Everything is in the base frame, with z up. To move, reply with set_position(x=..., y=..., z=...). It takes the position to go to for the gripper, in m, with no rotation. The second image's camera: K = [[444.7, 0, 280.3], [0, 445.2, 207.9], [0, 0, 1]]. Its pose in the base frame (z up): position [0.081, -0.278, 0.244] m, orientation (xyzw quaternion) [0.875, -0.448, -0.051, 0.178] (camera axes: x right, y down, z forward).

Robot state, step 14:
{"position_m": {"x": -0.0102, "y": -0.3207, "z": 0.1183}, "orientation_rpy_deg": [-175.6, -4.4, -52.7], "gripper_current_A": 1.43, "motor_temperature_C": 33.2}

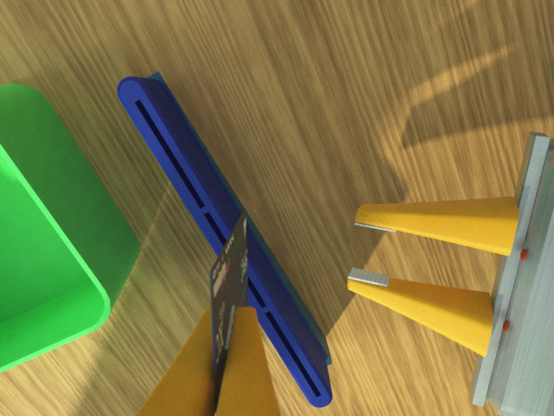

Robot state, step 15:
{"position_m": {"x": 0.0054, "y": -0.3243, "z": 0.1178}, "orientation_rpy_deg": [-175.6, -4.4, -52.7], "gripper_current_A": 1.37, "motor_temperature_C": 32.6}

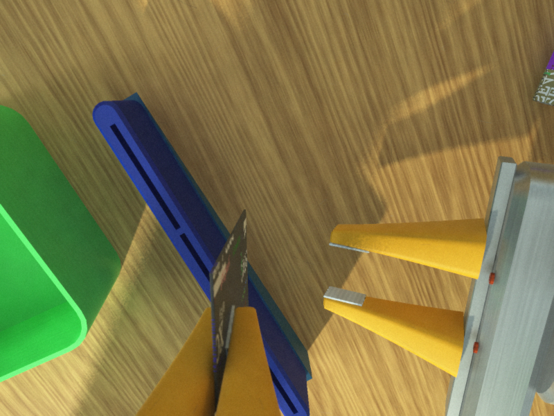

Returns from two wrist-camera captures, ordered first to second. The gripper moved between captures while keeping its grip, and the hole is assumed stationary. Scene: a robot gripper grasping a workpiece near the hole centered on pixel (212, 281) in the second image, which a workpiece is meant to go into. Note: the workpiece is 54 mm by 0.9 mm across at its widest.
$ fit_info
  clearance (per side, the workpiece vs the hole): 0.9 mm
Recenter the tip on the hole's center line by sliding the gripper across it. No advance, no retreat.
set_position(x=-0.0162, y=-0.3174, z=0.1182)
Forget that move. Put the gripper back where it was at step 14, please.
set_position(x=-0.0102, y=-0.3207, z=0.1183)
